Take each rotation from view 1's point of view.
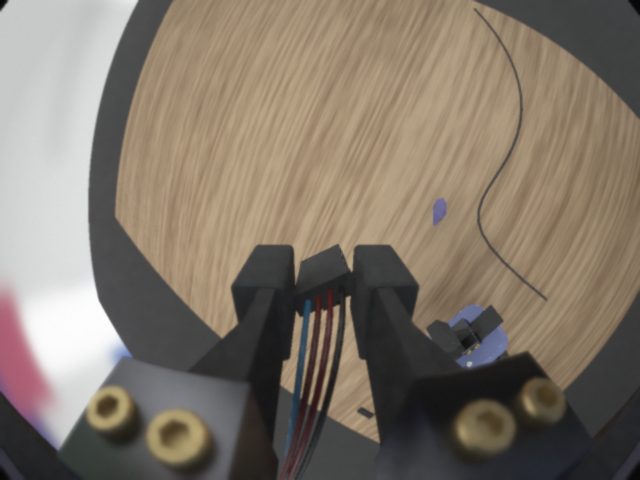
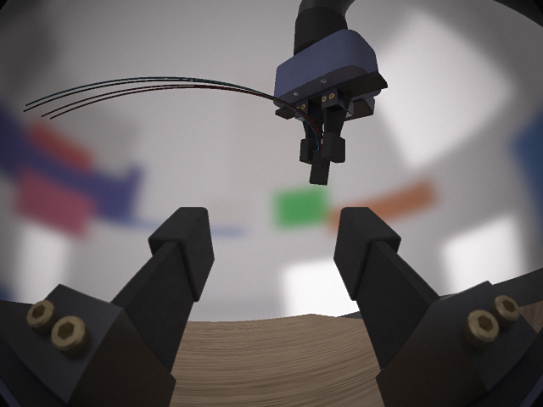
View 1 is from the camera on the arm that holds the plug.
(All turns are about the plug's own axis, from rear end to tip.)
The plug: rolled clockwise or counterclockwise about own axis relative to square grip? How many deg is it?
Counterclockwise, 26°
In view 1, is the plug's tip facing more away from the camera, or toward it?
Away
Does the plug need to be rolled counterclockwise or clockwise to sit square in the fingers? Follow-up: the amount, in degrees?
Clockwise, 26°
